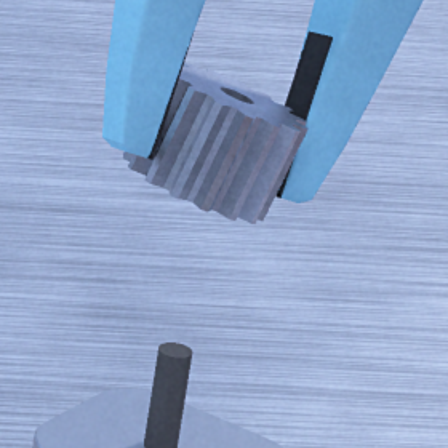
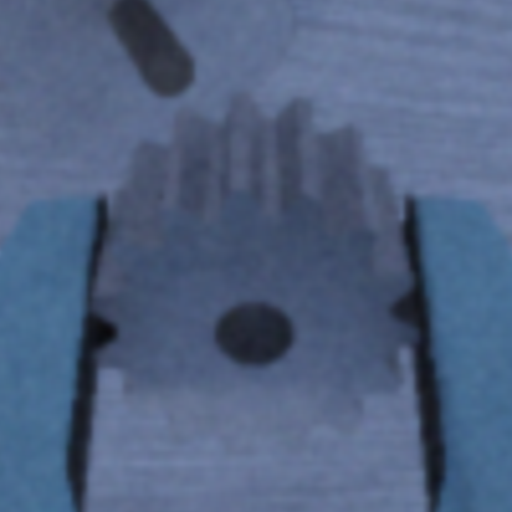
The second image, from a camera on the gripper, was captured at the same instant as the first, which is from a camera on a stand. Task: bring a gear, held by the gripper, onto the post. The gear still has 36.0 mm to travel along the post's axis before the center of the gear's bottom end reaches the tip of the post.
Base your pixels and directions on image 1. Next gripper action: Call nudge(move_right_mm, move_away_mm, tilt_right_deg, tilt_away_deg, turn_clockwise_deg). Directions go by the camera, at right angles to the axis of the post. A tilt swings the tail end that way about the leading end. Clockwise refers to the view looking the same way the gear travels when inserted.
nudge(1.6, -2.7, -16, -9, 0)
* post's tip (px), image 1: (175, 350)
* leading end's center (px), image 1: (193, 187)
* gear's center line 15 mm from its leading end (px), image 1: (224, 122)
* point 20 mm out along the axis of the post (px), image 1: (189, 263)
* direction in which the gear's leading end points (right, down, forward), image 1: [-0.37, 0.88, 0.30]
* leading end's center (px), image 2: (254, 222)
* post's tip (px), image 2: (170, 73)
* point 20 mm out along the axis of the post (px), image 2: (212, 135)
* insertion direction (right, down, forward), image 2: [-0.31, -0.50, 0.80]
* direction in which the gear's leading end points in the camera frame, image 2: [0.00, -0.53, 0.85]
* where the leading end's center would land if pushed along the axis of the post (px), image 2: (171, 94)
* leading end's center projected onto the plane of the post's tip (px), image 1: (168, 343)
